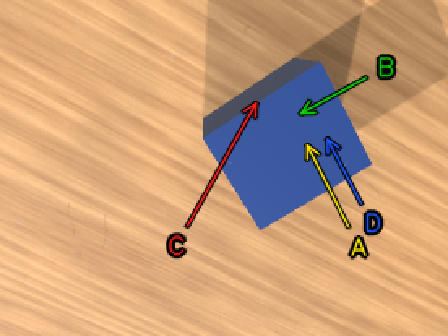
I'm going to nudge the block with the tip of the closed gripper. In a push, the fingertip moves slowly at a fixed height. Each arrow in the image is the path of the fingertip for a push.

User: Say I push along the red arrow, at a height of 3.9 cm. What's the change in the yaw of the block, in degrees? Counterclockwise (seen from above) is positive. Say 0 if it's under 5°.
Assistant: -33
